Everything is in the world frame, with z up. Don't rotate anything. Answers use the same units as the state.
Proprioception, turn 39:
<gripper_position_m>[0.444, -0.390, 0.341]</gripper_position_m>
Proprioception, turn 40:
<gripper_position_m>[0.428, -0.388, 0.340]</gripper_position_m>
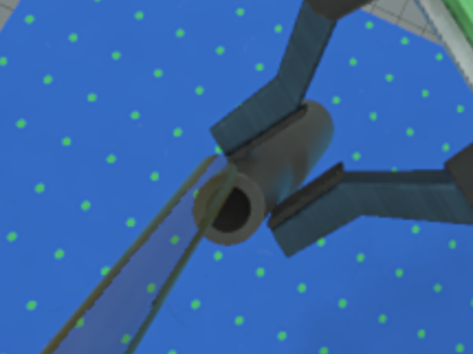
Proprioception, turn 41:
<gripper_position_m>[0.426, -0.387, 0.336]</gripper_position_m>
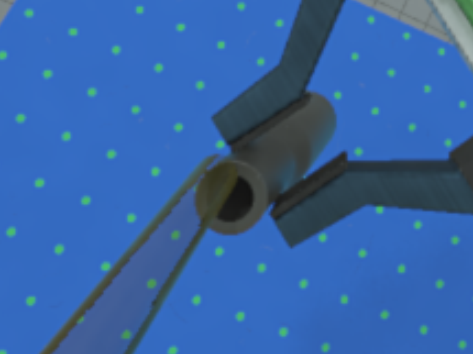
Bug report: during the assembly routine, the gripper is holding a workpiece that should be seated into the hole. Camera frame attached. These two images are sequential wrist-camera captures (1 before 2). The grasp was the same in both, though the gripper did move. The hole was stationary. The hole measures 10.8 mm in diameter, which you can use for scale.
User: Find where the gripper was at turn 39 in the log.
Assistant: [0.444, -0.390, 0.341]
